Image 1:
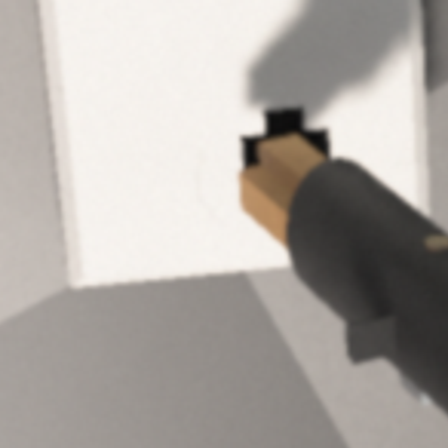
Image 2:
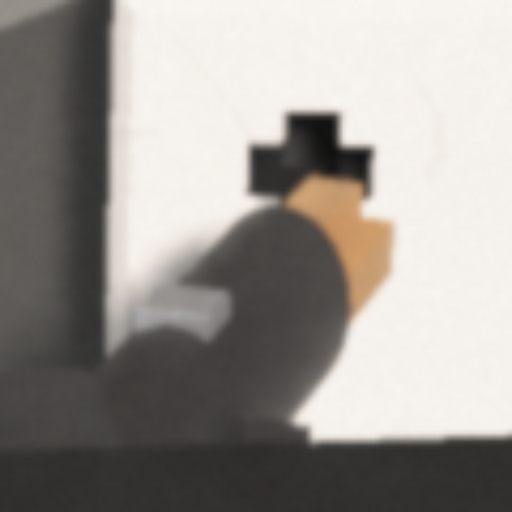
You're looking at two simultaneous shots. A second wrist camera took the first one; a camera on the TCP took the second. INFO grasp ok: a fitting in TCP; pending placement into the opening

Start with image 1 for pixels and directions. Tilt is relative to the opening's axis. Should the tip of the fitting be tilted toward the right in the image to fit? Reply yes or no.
yes
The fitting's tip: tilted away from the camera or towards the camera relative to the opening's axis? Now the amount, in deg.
towards, 5 degrees
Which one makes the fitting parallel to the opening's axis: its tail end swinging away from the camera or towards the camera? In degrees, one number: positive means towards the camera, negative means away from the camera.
5
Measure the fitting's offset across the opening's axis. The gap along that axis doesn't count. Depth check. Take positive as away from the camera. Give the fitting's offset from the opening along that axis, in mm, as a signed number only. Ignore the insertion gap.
-1.2
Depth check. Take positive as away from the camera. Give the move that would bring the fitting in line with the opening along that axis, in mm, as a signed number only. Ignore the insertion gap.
+1.2
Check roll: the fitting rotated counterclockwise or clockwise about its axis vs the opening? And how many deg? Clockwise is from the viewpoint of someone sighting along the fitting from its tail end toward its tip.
0 degrees
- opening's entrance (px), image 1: x=286, y=151
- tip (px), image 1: x=279, y=179
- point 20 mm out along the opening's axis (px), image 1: x=321, y=250
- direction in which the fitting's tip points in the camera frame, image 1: [-0.46, -0.46, 0.76]
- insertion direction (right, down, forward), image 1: [-0.19, -0.50, 0.84]
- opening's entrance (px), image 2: x=310, y=171
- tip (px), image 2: x=334, y=237
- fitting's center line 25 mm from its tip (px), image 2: x=188, y=406
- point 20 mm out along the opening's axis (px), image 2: x=304, y=307
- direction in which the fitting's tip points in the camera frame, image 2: [0.41, -0.46, 0.79]
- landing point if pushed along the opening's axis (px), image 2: x=336, y=186
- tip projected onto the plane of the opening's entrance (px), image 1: x=266, y=142
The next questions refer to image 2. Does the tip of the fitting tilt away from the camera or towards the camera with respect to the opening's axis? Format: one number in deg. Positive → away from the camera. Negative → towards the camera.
1
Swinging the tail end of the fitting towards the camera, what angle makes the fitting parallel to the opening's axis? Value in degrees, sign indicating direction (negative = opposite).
-1
